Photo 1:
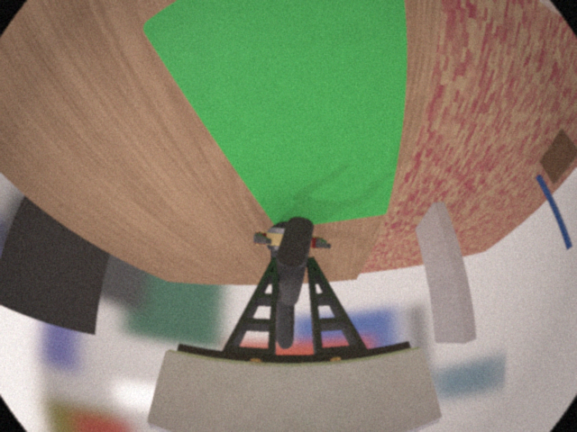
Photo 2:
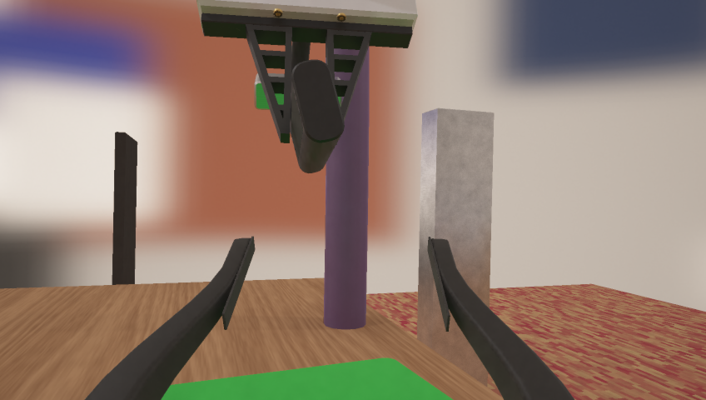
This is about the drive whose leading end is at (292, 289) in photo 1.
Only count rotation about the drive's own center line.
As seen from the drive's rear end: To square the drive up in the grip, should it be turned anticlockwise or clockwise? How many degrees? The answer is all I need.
Anticlockwise, 15.2 degrees

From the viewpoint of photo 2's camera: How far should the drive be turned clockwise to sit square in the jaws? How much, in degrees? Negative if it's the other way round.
15.2

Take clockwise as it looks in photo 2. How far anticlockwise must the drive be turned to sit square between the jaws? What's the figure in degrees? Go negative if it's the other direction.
-15.2

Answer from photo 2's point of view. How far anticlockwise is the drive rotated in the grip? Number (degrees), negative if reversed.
15.2
